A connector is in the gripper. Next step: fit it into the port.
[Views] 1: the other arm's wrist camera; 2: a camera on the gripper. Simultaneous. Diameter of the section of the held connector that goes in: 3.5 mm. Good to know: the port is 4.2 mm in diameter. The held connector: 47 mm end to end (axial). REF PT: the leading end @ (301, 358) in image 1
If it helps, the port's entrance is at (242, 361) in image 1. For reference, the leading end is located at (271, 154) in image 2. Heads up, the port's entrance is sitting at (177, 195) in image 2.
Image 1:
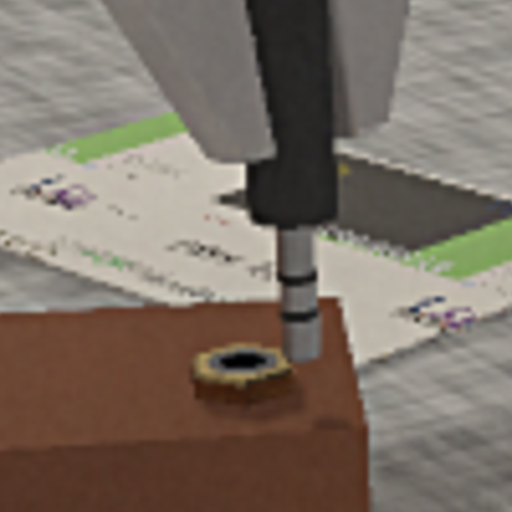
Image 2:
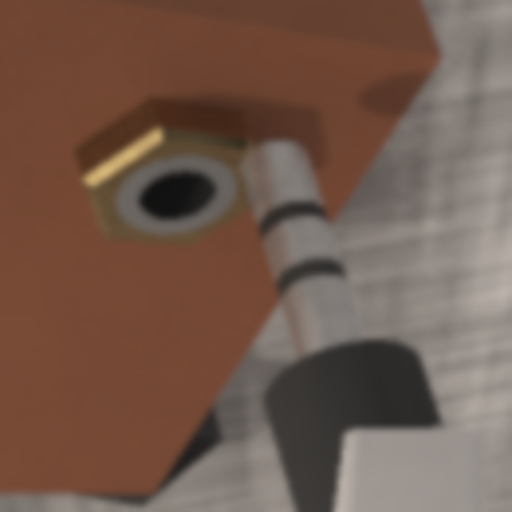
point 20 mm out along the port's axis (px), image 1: (235, 153)
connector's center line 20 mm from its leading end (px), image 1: (289, 150)
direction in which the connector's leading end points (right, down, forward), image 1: [0.00, 0.94, 0.34]
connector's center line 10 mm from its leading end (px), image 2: (322, 316)
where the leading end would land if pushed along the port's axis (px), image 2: (266, 137)
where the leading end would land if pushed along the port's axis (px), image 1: (302, 370)
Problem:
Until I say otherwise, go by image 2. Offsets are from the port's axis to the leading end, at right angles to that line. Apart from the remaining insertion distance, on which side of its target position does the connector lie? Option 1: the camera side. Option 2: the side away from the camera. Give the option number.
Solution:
1
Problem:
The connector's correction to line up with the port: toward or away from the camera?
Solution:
Away
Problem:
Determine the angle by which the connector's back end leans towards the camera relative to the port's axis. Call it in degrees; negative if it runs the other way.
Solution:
-2
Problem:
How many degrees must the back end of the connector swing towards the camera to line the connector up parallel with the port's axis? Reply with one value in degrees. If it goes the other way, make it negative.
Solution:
2
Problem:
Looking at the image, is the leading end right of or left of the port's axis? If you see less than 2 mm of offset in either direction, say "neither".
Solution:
right
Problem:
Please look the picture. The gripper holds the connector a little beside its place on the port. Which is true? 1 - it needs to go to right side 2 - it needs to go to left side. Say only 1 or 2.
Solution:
2
